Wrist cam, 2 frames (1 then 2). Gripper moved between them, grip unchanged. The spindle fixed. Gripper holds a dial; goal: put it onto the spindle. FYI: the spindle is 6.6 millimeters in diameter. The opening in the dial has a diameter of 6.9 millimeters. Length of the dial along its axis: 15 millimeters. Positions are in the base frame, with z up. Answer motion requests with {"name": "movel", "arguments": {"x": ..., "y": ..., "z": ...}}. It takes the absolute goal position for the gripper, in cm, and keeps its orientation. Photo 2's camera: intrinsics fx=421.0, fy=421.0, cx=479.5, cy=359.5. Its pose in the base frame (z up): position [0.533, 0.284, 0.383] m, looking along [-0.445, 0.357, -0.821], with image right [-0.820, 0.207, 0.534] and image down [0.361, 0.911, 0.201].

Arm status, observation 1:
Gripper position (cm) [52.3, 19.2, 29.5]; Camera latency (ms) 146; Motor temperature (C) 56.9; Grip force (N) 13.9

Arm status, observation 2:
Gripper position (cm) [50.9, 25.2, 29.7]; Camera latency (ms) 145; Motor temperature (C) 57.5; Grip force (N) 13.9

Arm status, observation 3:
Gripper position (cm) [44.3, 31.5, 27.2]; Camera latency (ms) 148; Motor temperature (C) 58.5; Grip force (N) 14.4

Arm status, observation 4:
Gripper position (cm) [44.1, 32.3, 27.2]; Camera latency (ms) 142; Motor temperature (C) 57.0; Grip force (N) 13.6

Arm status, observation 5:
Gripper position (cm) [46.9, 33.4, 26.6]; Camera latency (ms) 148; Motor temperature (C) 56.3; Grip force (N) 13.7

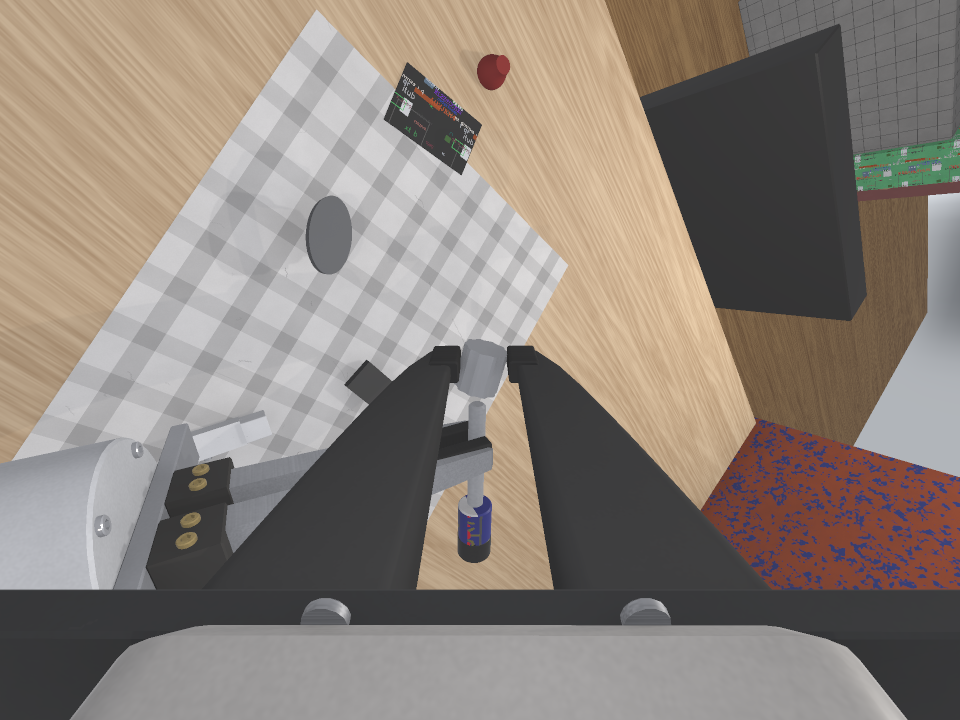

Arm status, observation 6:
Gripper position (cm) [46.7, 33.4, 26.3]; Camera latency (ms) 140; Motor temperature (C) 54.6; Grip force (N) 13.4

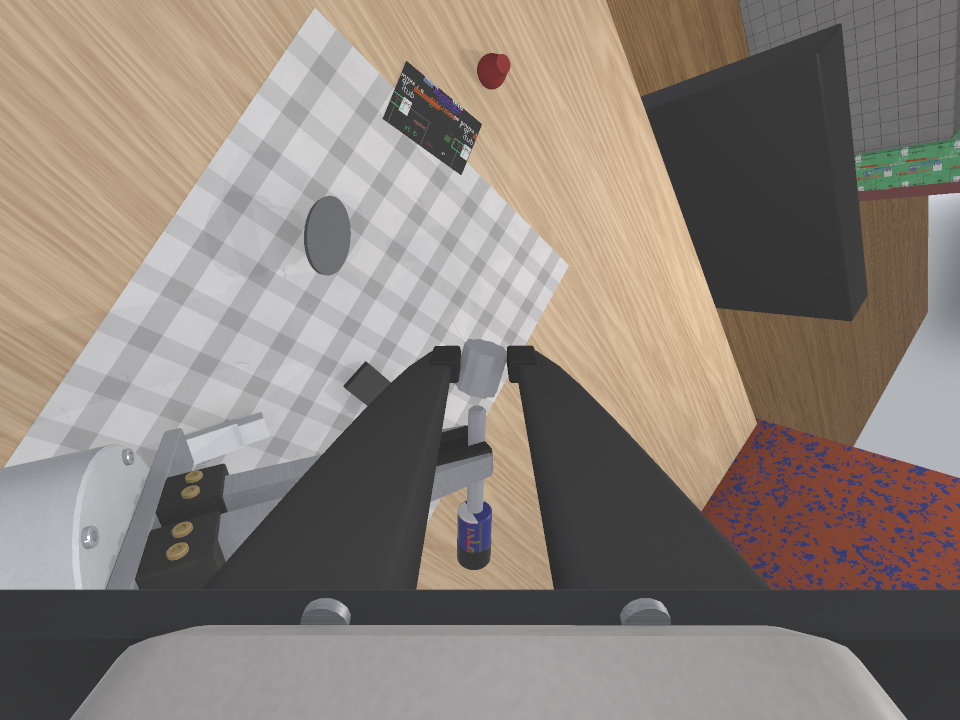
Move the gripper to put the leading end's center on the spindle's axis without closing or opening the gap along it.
{"name": "movel", "arguments": {"x": 46.5, "y": 33.4, "z": 26.1}}
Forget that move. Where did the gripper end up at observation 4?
[44.1, 32.3, 27.2]
